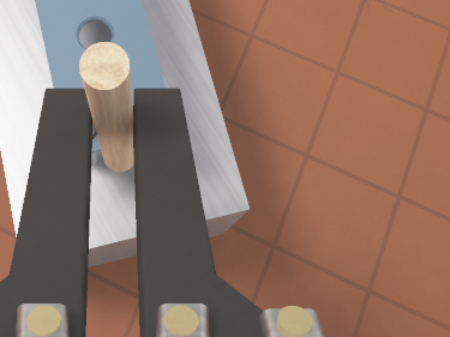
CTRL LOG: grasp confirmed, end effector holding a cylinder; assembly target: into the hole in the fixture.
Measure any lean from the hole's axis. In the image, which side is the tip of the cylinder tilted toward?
Right
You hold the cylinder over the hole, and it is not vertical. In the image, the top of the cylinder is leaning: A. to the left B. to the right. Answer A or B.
A
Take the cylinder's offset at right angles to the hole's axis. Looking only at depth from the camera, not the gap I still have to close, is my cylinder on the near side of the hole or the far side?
It's on the near side.
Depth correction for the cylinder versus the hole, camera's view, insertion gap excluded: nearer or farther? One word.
farther
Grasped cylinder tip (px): (119, 154)
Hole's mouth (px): (95, 34)
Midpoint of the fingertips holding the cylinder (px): (112, 113)
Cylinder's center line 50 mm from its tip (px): (110, 99)
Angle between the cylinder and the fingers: 52°
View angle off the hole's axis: 19°
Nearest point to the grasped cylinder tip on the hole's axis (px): (95, 29)
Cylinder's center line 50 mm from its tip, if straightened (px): (122, 100)
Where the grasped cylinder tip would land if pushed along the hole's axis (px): (119, 157)
